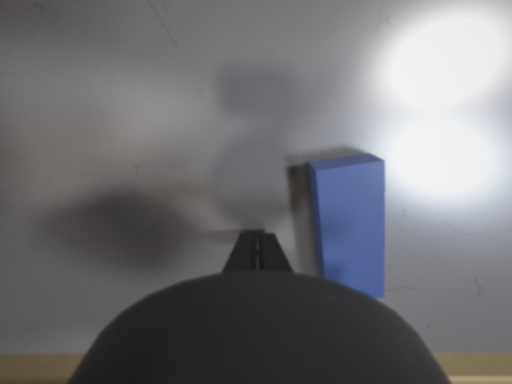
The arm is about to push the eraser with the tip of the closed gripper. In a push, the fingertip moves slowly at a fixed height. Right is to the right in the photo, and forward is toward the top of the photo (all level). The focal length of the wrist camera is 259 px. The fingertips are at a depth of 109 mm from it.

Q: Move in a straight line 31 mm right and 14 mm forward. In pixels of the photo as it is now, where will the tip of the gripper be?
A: [335, 211]

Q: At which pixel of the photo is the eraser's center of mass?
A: [347, 231]

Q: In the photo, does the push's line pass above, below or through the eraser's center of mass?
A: Above it

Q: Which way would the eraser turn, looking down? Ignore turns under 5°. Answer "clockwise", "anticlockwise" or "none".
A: clockwise

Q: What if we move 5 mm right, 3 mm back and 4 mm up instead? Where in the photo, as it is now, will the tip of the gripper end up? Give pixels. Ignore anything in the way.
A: [268, 253]

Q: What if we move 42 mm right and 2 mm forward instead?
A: [356, 239]
